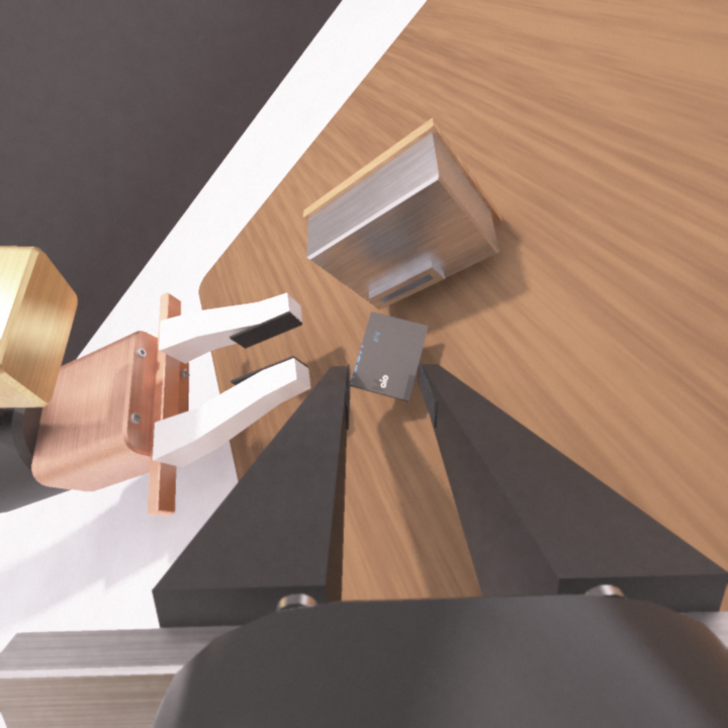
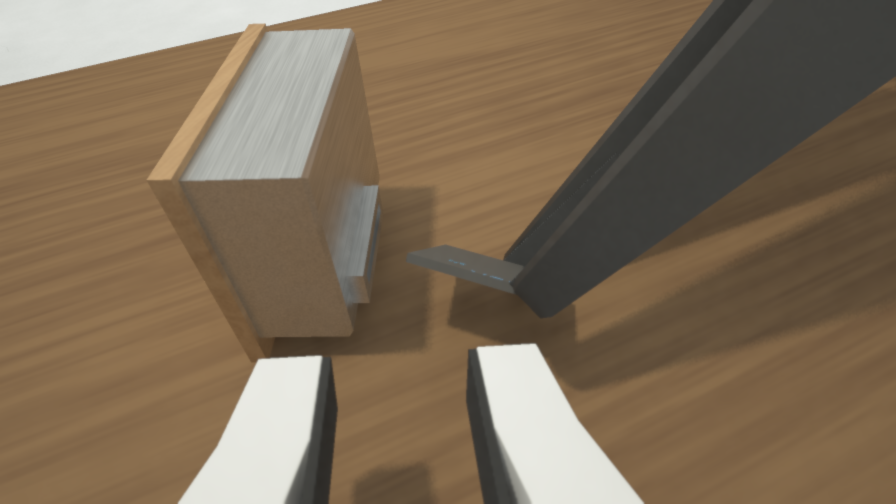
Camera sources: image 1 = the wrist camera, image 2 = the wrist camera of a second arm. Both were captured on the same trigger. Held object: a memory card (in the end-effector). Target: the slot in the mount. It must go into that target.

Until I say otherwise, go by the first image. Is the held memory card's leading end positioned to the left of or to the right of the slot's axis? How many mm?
Left, 3.5 mm

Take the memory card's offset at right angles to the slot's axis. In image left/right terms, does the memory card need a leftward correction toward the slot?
No

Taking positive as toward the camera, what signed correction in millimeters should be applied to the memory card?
+2.3 mm

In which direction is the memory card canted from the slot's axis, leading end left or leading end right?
Right

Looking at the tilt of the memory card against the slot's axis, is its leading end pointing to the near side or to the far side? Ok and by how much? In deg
Near side, 12.5 deg

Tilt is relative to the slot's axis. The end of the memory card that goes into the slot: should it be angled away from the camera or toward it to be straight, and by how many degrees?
Away from the camera, 12.5°

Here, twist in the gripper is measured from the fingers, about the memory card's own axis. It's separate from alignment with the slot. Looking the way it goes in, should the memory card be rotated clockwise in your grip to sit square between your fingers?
Yes

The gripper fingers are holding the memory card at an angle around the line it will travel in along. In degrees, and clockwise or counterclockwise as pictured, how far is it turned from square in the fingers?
2.2 degrees, counterclockwise

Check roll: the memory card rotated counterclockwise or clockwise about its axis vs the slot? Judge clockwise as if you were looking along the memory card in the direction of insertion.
Clockwise

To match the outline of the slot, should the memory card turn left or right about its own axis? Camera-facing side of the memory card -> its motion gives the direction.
Left
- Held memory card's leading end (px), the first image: (399, 319)
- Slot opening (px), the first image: (405, 289)
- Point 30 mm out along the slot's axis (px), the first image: (411, 351)
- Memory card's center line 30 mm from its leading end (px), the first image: (380, 388)
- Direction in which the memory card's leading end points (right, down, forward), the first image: [0.27, -0.93, 0.23]
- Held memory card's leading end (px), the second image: (426, 252)
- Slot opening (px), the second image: (374, 240)
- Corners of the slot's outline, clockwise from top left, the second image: (378, 201), (380, 211), (369, 284), (366, 274)
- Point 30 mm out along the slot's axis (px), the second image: (495, 238)
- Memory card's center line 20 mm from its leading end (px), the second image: (505, 274)
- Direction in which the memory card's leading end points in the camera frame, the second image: [-0.92, -0.26, 0.31]
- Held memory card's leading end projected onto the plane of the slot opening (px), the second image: (372, 253)
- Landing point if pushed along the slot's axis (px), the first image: (397, 293)

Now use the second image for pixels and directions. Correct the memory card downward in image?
No

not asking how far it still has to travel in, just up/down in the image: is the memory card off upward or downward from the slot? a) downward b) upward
a
